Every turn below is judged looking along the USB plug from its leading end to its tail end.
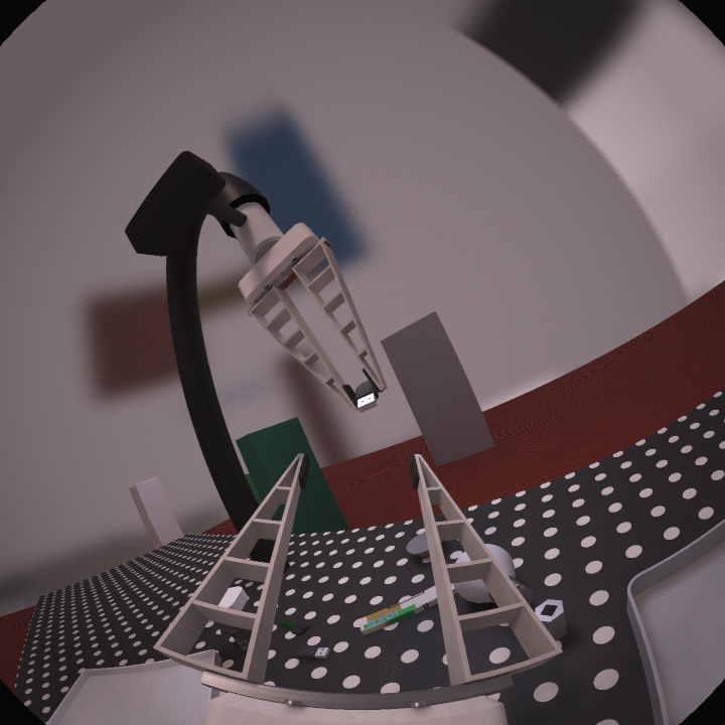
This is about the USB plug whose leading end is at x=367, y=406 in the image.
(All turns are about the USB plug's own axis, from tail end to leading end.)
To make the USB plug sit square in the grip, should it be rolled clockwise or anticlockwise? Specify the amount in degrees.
anticlockwise, 15°
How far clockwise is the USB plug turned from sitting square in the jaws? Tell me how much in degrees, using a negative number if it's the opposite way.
+15
